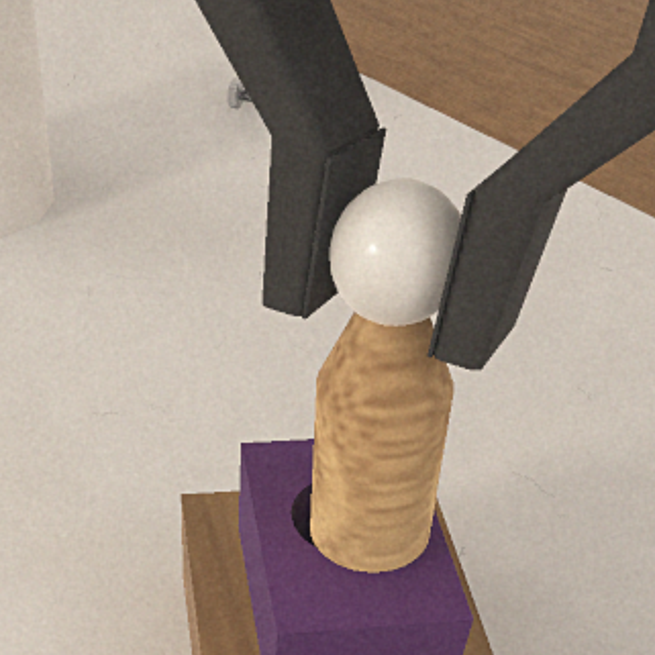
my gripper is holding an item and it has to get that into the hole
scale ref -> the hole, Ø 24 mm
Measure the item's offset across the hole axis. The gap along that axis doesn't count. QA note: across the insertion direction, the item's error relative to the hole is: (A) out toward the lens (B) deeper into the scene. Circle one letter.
A
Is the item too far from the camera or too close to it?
Too close to the camera, by 4 mm.
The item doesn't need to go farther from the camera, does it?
Yes, it does.
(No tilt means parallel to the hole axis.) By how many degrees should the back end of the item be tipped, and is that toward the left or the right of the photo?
3°, toward the right.
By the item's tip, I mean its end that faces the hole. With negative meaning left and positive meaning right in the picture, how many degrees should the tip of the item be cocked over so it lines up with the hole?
-3°
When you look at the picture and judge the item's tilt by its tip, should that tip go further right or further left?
The tip should go further left.
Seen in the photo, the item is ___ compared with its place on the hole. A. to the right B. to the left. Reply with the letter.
A
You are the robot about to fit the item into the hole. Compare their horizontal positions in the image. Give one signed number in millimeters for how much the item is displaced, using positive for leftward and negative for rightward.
-4 mm
